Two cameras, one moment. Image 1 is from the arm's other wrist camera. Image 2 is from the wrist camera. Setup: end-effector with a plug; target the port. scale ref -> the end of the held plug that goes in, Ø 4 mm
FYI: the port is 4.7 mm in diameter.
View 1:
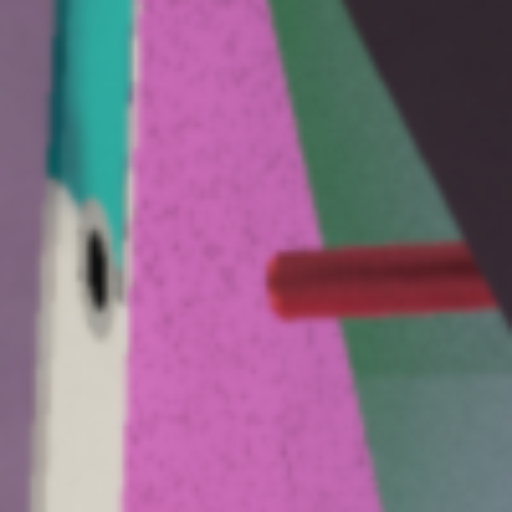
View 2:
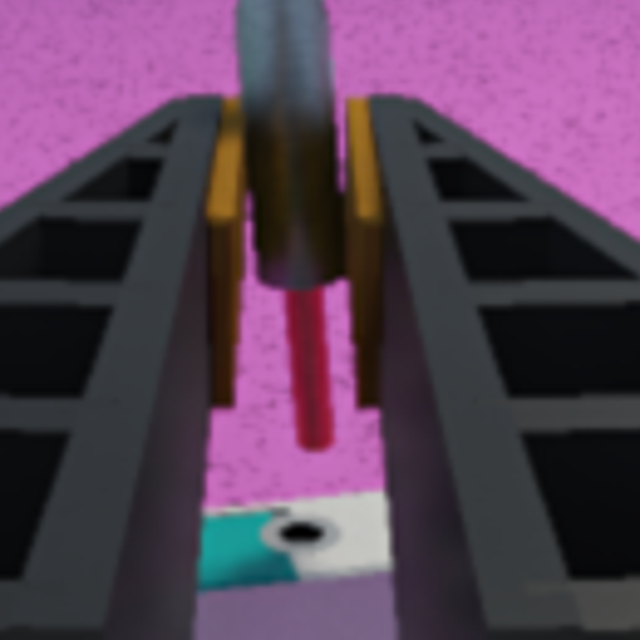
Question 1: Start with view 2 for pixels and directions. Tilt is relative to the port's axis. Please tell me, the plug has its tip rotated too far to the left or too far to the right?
Too far to the right.

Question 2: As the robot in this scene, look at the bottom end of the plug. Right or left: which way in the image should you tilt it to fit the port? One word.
left

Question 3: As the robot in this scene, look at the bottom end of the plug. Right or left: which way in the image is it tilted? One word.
right

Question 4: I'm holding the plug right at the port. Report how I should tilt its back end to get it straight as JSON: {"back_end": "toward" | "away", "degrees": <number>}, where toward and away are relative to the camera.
{"back_end": "toward", "degrees": 3}

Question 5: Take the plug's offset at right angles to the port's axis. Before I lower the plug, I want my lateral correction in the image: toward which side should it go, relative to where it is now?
The left.

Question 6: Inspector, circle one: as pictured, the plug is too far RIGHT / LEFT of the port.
Right

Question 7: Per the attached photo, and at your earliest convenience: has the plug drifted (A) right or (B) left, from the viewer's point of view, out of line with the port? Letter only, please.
A
